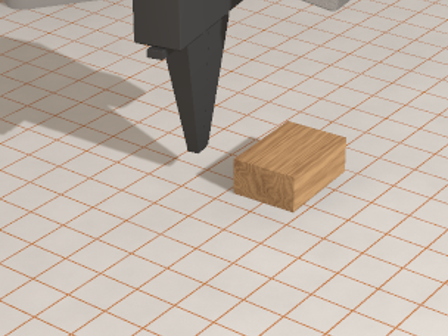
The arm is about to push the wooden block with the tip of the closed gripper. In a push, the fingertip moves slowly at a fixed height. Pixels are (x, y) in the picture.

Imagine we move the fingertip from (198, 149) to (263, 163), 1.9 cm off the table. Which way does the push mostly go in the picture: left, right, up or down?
right

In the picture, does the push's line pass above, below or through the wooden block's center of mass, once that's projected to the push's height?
Below it

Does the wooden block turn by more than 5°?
Yes.
